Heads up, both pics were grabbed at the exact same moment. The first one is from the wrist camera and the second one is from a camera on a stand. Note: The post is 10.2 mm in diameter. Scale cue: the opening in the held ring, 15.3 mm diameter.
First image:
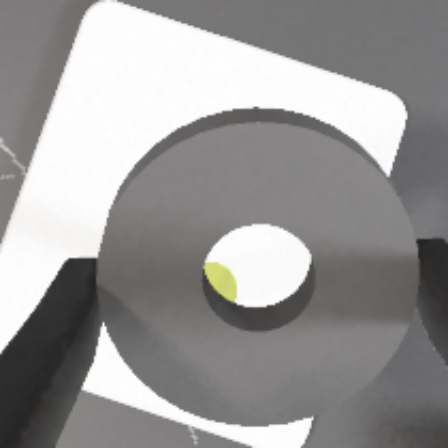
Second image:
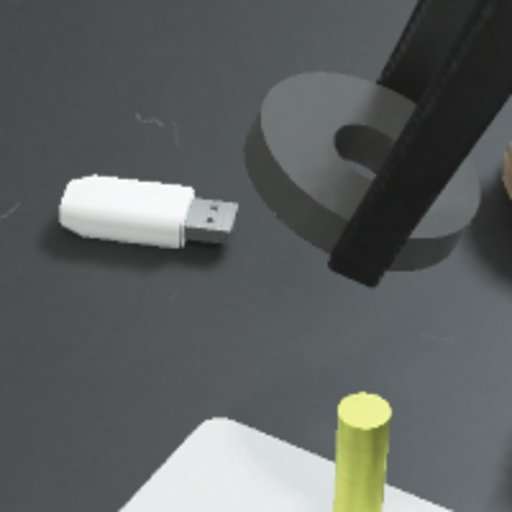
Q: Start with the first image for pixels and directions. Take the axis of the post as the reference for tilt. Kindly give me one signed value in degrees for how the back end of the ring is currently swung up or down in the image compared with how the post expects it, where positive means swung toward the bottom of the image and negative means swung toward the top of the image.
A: +21°
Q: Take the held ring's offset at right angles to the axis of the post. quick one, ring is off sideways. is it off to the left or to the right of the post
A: to the right
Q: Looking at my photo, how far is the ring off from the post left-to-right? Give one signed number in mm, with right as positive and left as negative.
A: +7.8 mm
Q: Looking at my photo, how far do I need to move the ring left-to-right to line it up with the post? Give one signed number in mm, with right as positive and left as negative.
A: -7.8 mm
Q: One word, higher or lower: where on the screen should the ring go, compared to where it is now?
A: lower
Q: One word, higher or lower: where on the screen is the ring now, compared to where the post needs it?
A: higher
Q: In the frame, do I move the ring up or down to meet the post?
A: down
